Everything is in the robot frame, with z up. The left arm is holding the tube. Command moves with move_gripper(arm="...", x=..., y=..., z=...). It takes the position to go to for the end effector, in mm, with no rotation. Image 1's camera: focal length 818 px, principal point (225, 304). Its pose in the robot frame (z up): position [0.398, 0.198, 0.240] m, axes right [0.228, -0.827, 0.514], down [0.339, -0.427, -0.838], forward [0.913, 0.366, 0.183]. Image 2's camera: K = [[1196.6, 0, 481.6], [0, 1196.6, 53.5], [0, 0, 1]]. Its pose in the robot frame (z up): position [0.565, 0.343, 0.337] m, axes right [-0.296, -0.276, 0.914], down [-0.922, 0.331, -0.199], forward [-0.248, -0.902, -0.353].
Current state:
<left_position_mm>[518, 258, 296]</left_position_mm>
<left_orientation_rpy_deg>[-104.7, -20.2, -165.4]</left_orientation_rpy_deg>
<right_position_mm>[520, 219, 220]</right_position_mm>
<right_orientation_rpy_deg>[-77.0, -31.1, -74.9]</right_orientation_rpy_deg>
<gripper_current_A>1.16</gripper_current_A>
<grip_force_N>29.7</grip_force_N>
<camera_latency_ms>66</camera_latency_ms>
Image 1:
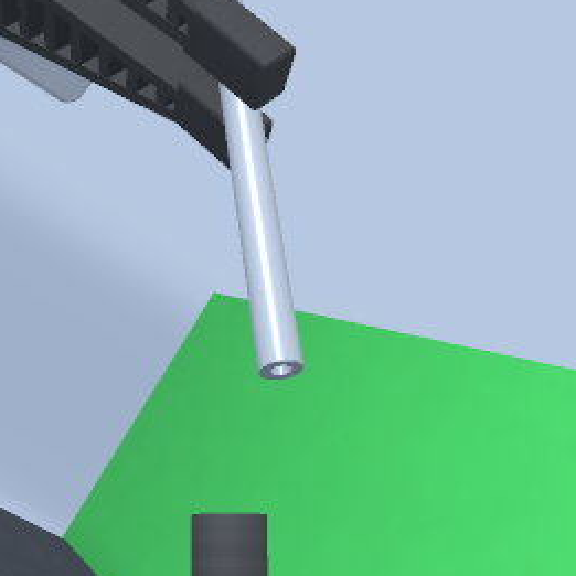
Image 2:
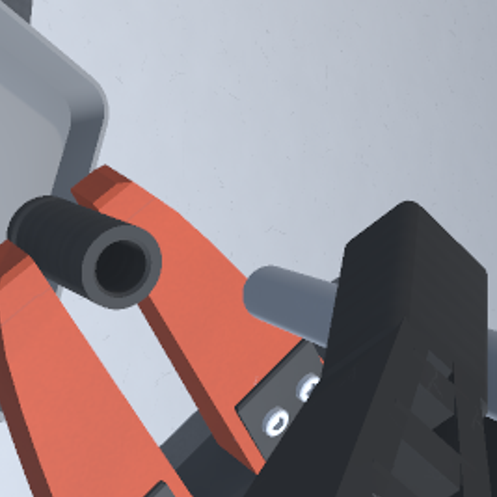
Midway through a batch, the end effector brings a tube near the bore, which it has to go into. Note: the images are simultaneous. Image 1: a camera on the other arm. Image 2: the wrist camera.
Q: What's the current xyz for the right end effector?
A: [520, 219, 220]

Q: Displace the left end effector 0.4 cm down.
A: move_gripper(arm="left", x=518, y=258, z=292)

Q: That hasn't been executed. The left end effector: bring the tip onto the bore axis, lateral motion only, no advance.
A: move_gripper(arm="left", x=522, y=266, z=292)
